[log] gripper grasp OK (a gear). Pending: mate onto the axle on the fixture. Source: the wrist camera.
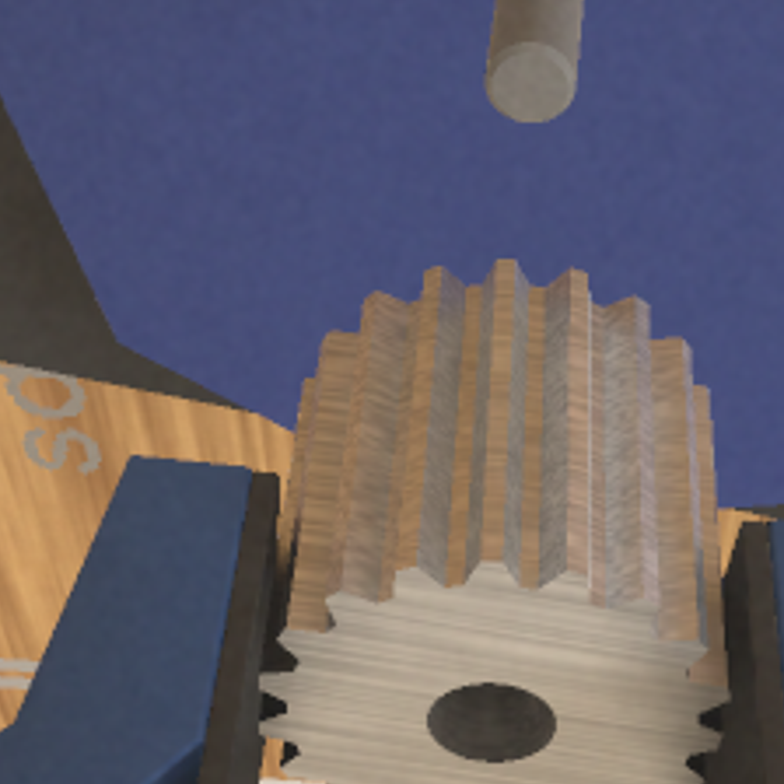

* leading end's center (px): [504, 427]
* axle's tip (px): [529, 87]
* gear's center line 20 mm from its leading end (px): [491, 718]
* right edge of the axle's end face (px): [568, 91]
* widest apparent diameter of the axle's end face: 77 px
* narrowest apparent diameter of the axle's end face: 67 px
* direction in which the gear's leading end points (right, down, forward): [0.04, -0.77, 0.63]
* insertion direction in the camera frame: [0.09, -0.80, 0.59]
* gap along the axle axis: 28.0 mm
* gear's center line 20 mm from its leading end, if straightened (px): [472, 728]
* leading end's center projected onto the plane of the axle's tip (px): [538, 116]
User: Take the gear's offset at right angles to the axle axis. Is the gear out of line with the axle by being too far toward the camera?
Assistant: No
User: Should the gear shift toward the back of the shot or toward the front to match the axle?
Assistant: Toward the front
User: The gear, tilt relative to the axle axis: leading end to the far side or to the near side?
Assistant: far side
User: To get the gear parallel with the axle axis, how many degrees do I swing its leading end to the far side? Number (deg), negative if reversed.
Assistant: -3
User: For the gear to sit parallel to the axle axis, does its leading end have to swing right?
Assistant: yes
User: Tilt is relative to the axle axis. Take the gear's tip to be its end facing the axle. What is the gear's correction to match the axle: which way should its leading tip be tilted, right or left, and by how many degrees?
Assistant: Right, 2 degrees
